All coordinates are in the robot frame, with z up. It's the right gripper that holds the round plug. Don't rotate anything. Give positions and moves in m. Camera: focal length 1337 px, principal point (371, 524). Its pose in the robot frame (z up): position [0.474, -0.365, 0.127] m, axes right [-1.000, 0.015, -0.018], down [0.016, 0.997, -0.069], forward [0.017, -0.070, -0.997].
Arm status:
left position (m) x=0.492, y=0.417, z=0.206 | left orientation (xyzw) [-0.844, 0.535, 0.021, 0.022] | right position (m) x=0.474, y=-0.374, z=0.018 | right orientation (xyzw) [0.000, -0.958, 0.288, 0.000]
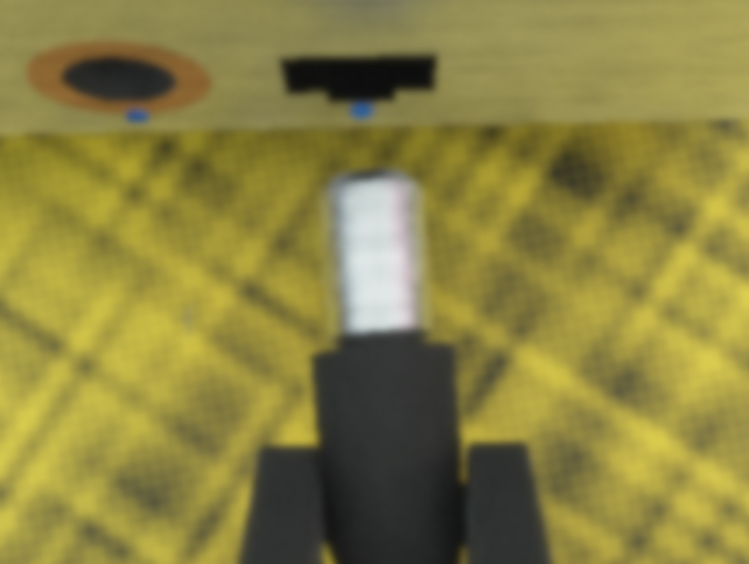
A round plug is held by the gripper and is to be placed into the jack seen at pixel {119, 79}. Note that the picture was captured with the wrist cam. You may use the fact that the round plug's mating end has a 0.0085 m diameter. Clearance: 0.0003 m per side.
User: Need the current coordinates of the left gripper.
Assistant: x=0.492, y=0.417, z=0.206

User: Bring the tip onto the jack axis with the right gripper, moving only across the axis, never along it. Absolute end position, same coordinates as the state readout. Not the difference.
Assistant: x=0.494, y=-0.374, z=0.020

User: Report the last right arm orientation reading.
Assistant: [0.000, -0.958, 0.288, 0.000]

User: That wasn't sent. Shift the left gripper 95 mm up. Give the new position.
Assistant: x=0.492, y=0.417, z=0.301
